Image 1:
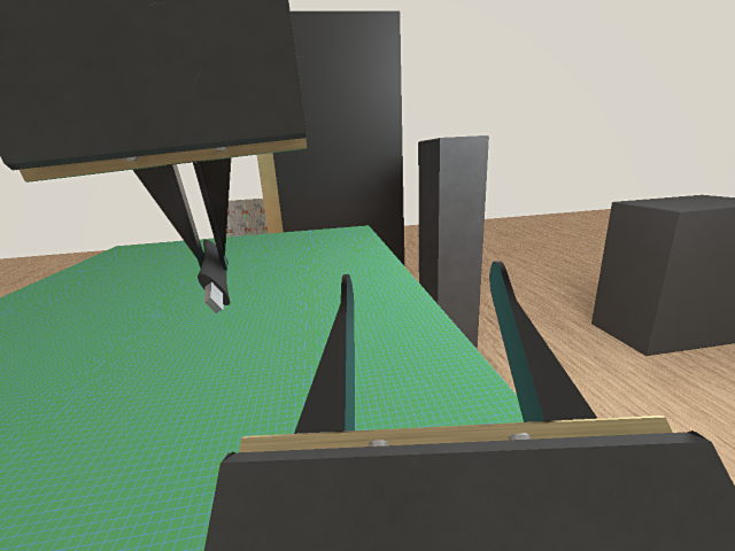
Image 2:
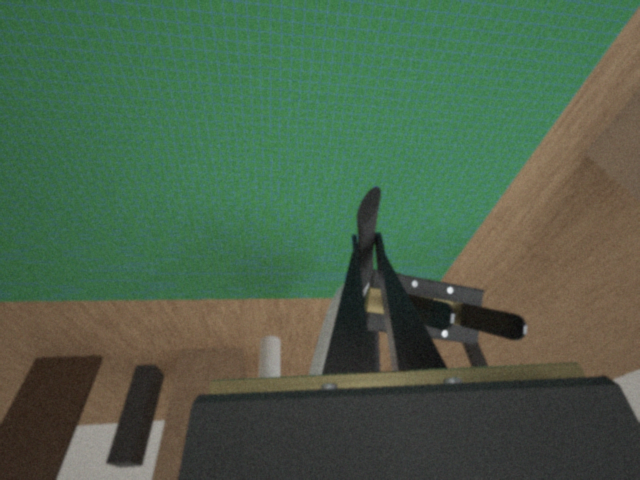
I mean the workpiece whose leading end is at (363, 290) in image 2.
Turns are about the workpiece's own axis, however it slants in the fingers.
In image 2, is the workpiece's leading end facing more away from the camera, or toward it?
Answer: Away
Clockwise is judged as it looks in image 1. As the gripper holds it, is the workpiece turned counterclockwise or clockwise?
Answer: Counterclockwise
